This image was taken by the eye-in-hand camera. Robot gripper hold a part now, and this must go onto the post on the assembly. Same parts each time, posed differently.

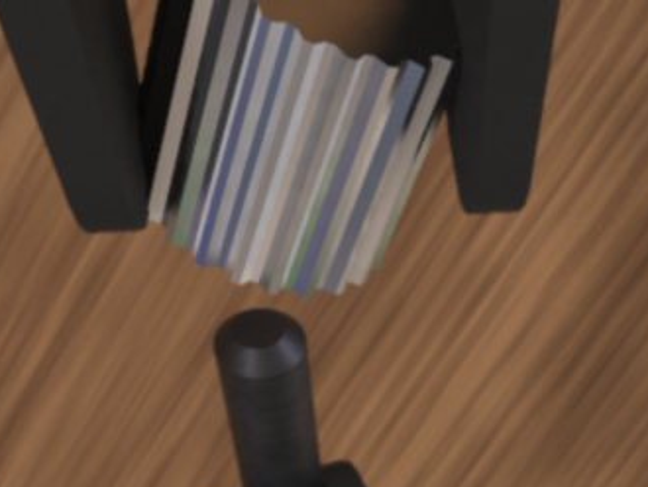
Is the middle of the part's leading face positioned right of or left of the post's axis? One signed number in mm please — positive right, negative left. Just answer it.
2

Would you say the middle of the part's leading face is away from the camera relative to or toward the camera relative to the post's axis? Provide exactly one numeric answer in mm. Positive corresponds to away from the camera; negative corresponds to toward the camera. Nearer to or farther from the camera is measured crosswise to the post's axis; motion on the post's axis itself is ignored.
2

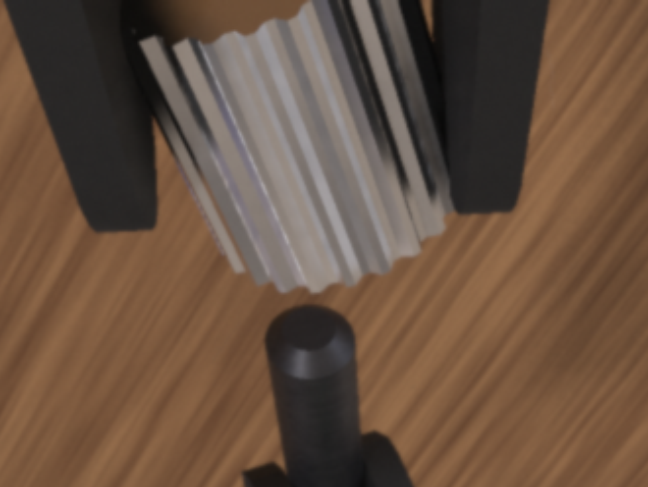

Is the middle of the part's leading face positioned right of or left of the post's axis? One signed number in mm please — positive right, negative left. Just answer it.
3

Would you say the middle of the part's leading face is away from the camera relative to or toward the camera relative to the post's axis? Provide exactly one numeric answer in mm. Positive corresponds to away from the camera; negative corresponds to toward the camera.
1

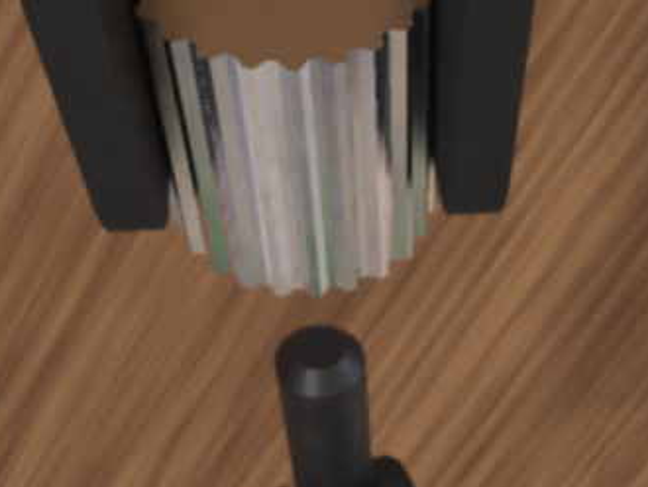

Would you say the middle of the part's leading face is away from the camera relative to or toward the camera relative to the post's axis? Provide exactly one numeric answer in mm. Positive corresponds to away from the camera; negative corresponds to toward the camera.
3

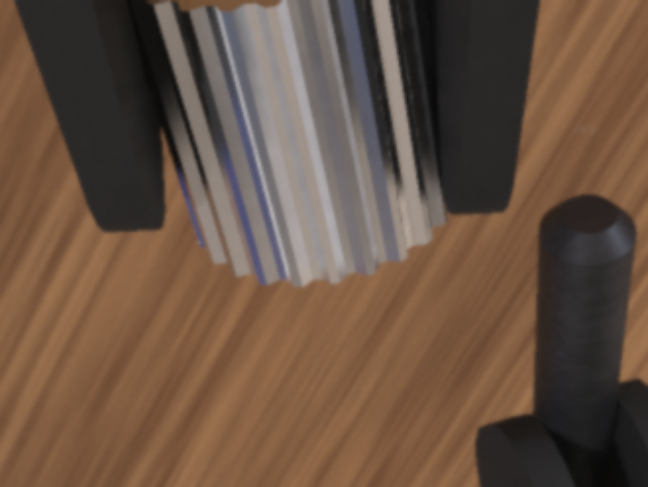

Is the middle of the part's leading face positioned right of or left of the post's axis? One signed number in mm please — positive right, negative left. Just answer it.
-19

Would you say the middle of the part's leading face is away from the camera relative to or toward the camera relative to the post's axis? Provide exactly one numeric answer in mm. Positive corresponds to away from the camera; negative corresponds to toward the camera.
-1

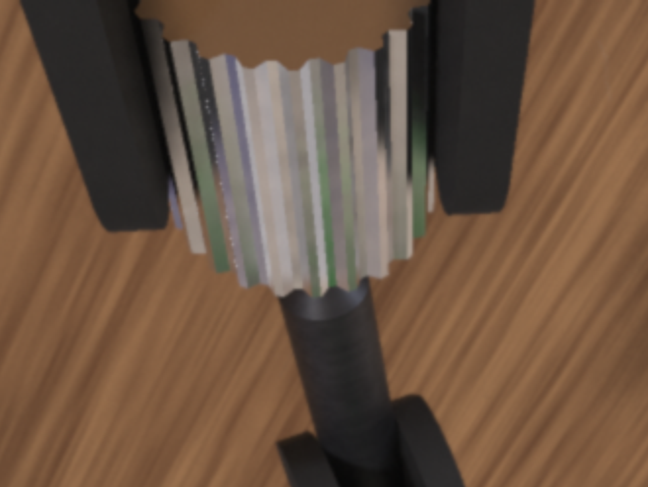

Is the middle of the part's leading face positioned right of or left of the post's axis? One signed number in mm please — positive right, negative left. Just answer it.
0

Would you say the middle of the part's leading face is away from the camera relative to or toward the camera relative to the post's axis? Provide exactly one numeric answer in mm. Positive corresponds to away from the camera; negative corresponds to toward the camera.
0

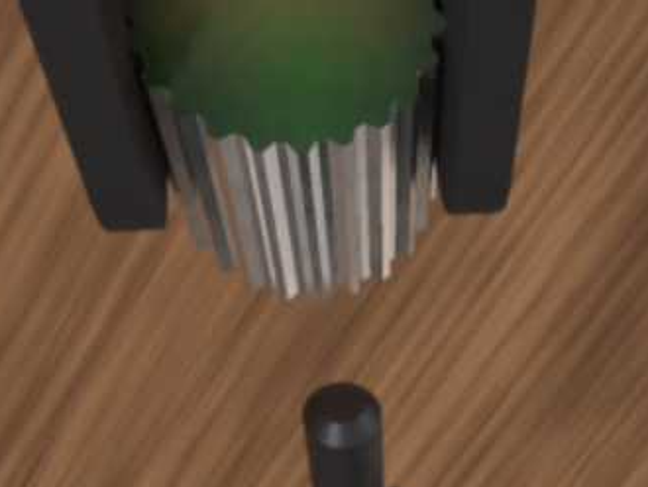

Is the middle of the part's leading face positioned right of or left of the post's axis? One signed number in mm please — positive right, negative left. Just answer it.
-1

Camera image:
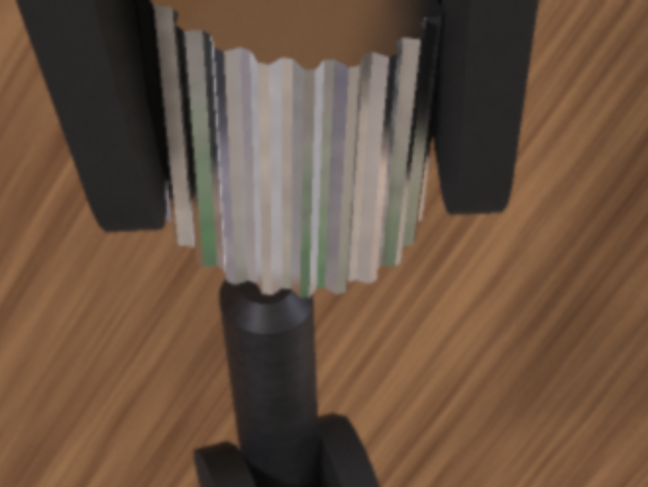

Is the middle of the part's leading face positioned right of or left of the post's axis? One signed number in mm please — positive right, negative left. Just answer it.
2

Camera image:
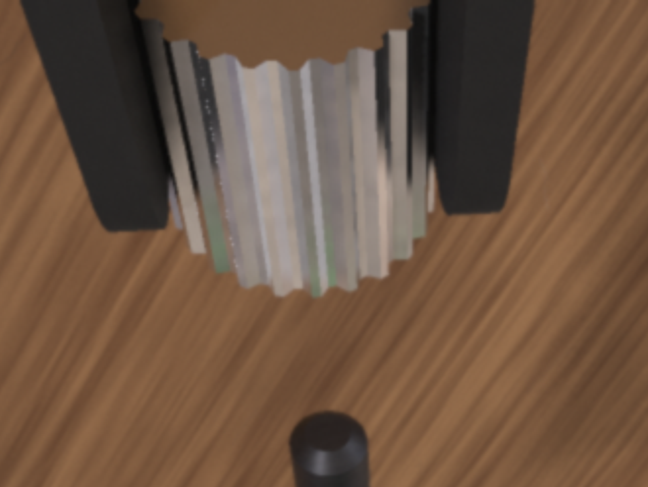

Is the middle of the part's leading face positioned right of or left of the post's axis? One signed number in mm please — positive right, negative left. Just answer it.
0

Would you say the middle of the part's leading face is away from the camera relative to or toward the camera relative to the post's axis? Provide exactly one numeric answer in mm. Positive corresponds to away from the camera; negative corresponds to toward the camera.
0
